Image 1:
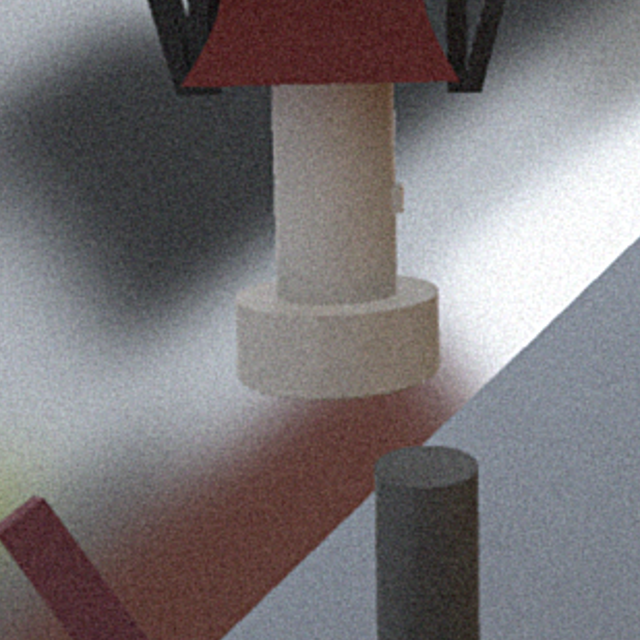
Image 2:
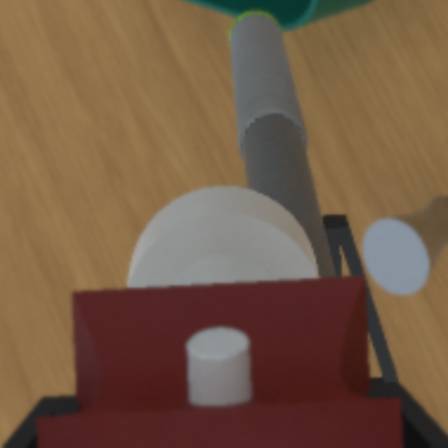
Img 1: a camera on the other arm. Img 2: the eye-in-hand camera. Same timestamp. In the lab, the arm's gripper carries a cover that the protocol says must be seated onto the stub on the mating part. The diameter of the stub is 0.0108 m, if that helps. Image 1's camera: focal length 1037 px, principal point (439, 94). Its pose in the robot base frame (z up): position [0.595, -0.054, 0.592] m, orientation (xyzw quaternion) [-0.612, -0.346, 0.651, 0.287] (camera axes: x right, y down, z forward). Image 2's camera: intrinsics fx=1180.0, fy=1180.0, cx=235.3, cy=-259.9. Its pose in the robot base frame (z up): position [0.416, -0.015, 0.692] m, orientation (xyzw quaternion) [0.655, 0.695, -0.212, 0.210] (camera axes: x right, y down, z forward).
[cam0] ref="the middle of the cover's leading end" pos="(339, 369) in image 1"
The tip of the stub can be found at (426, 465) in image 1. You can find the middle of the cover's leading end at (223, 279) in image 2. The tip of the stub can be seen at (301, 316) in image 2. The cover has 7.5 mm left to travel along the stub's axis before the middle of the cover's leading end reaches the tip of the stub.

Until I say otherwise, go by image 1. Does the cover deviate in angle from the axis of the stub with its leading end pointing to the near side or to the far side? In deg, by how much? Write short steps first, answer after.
If it were straight, the cover would be seen about 72° from end-on
It's seen about 74° from end-on
Its rear end leans 74 - 72 = 2° to the far side, so its leading end points to the near side
Answer: 2° to the near side

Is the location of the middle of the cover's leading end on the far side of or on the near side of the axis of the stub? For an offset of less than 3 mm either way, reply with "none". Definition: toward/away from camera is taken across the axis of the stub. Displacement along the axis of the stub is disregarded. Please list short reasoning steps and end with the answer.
Image 1: leading end at (339, 369), stub at (426, 465)
Image 2: leading end at (223, 279), stub at (301, 316)
Let g be the gap along the axis, d the offset away from image 1's camera, and s the offset to the right in image 1
s ≈ -9.2 mm
In image 1 it looks 10.3 mm out along the axis: 0.92 g + 0.38 d + 0.02 s = 10.3
In image 2 it looks -5.4 mm out along the axis: 0.46 g - 0.89 d + 0.06 s = -5.4
Solving: g = 7.5 mm, d = 9.3 mm
Answer: Far side
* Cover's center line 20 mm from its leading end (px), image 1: (335, 191)
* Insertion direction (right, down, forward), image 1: [0.01, 1.00, 0.05]
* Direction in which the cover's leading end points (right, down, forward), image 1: [0.02, 1.00, 0.02]
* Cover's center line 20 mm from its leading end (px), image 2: (224, 365)
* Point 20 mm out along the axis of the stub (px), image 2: (316, 408)
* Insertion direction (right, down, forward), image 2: [-0.03, -0.02, 1.00]
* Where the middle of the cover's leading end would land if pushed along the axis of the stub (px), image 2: (222, 251)
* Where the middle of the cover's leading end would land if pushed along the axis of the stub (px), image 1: (340, 435)
